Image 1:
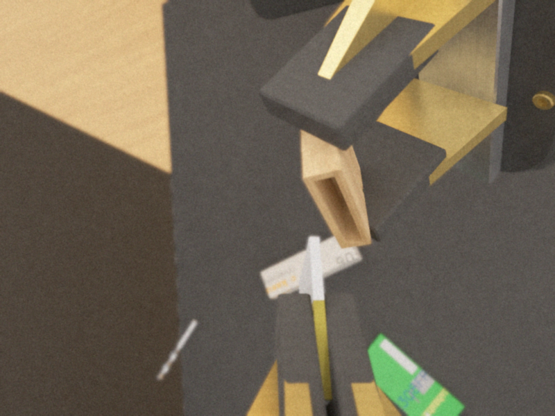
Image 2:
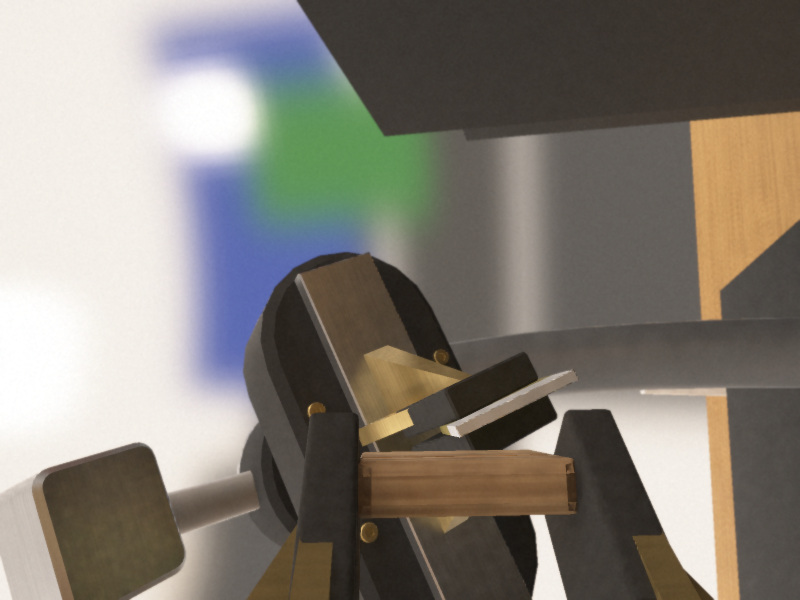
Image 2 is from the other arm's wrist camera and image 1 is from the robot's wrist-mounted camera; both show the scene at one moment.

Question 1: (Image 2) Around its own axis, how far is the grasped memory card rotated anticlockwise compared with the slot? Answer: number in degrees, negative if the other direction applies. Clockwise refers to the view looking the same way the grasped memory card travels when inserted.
-24
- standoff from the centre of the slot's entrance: 2.4 mm
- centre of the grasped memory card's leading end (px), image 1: [307, 261]
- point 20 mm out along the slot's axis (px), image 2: [436, 463]
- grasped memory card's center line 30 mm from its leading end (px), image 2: [488, 406]
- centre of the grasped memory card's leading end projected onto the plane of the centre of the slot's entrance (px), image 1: [307, 252]
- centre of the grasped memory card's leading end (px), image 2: [517, 402]
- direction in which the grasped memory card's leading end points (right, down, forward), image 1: [-0.01, -0.83, 0.55]

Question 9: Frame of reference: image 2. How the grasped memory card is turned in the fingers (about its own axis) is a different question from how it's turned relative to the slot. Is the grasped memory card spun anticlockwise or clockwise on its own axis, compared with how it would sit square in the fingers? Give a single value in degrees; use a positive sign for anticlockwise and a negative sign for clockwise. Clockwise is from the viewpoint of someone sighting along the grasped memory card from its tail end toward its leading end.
0

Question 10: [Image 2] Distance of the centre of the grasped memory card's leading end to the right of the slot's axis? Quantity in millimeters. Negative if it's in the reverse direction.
+13.0

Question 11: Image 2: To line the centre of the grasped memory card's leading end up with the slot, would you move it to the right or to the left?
left
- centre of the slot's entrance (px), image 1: [341, 214]
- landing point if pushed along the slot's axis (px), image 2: [521, 402]
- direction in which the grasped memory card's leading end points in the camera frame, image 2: [0.03, -0.20, -0.98]

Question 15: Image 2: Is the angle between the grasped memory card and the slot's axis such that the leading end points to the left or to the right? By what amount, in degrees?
left, 1°
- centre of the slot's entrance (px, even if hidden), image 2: [447, 472]
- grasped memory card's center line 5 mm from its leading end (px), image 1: [309, 281]
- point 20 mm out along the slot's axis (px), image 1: [351, 307]

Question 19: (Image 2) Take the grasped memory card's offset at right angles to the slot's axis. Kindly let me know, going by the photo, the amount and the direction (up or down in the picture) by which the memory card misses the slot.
Up, 11.7 mm
